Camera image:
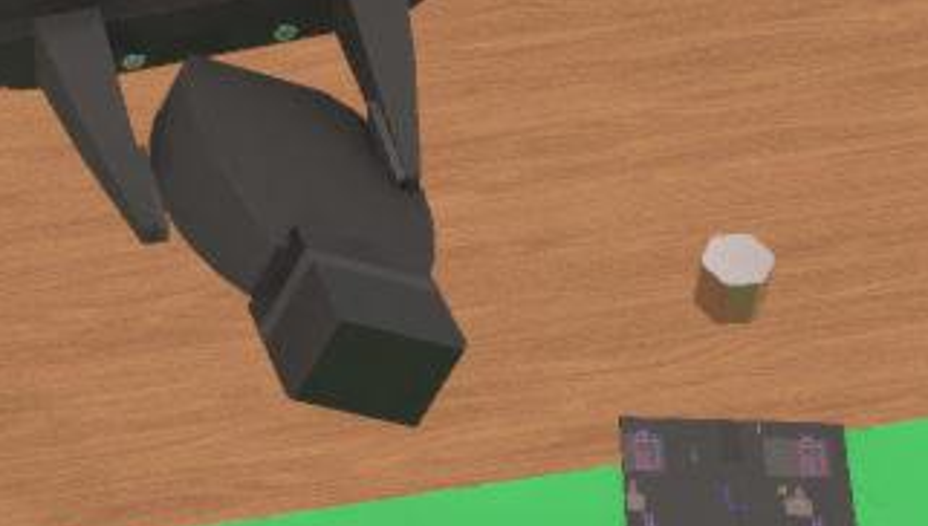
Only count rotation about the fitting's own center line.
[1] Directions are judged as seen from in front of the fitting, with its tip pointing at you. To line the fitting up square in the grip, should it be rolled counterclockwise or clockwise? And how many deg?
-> counterclockwise, 29.6°

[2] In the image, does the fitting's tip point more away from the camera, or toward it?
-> toward

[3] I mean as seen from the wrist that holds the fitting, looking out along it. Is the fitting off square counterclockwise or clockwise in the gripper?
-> counterclockwise
